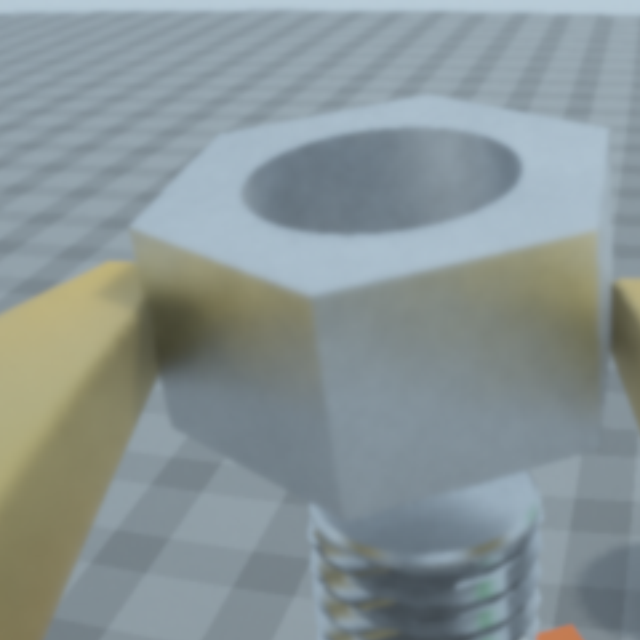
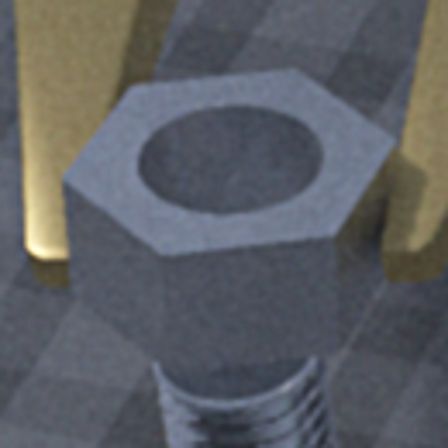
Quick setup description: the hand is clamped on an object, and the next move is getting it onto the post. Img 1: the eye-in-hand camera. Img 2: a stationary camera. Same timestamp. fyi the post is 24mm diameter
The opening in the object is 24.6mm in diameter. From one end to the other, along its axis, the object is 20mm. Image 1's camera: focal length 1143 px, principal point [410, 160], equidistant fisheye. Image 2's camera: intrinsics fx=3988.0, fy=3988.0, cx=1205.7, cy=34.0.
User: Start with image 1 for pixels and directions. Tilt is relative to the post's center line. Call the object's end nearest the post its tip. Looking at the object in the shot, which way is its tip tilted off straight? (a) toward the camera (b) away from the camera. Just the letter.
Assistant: b
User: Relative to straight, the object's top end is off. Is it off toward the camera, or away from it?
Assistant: toward
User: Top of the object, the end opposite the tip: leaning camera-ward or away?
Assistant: Camera-ward
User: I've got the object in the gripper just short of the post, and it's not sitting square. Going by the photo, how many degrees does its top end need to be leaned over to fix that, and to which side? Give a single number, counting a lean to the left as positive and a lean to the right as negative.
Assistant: -4°
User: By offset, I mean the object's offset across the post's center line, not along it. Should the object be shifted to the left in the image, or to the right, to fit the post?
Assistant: It should be shifted to the right.
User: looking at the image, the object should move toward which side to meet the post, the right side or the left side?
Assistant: the right side
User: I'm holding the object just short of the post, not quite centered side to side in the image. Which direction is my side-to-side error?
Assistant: Leftward.
